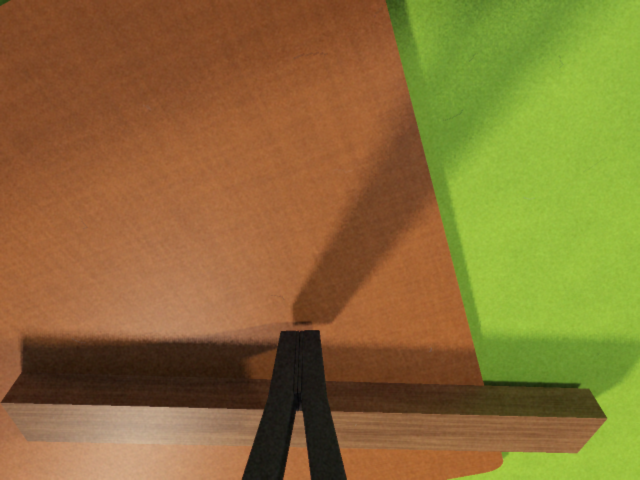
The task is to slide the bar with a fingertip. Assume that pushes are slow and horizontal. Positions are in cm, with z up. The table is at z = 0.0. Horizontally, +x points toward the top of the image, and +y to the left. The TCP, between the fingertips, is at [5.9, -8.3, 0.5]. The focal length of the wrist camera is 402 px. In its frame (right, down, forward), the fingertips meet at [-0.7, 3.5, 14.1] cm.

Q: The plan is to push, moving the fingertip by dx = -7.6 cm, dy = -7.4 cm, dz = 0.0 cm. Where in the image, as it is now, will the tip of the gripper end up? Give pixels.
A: [466, 448]

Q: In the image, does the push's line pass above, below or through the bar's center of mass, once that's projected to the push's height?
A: Above it

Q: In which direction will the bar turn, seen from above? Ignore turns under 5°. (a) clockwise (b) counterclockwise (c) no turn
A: a

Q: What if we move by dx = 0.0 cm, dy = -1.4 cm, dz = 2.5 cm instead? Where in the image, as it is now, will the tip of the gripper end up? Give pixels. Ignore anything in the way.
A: [343, 405]

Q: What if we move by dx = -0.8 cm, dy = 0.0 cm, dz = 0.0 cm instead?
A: [301, 355]

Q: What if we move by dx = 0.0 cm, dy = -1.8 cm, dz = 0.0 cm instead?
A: [351, 339]
